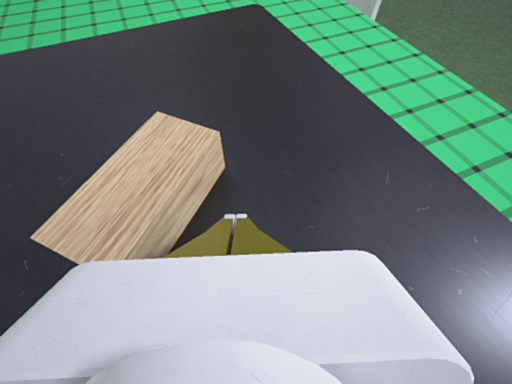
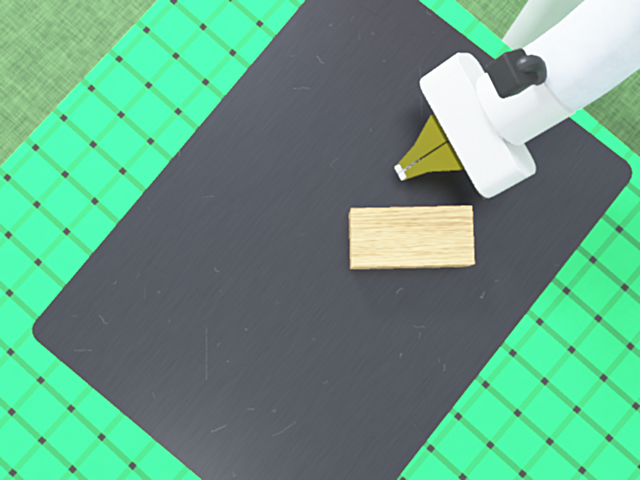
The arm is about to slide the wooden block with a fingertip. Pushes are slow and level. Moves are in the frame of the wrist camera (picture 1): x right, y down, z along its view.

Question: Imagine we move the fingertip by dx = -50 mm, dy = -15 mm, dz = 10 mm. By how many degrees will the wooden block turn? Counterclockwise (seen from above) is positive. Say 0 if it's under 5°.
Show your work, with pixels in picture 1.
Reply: The push goes from [236, 225] to [166, 202].
In picture 1, it goes mostly left.
The center of mass is at [149, 194]. Projected to the push's height, it's at [151, 198].
The push's line passes through the center of mass.
Pushing left, through the center of mass, slides it with almost no turn.
Answer: 0
